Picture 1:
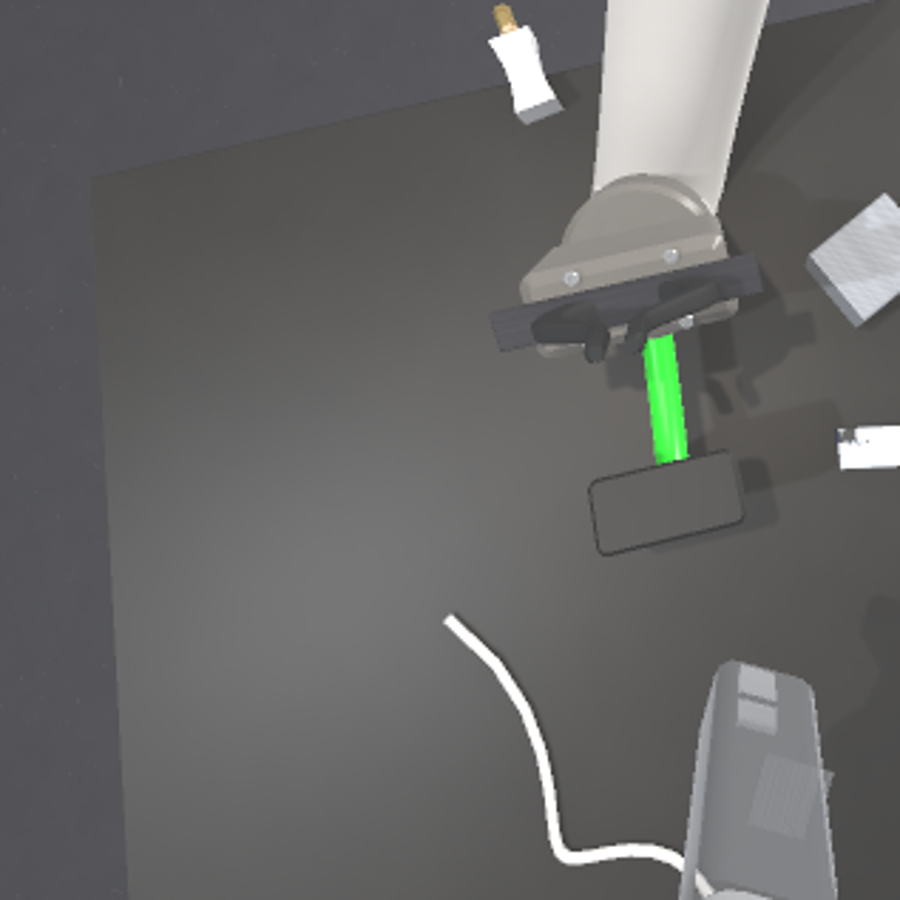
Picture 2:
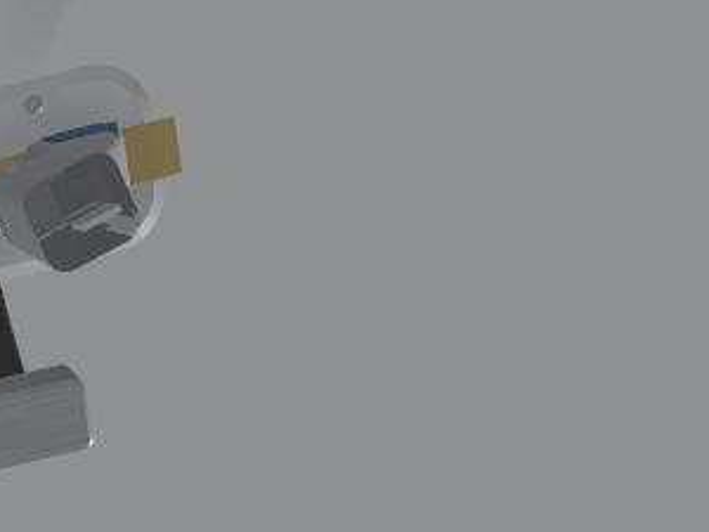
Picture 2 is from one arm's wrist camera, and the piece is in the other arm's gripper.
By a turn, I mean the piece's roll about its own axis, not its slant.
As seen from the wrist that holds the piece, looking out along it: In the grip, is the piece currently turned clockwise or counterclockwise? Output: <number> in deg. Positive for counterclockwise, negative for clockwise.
-15
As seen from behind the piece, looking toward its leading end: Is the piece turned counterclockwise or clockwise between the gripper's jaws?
Clockwise
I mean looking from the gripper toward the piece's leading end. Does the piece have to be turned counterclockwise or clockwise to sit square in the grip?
Counterclockwise
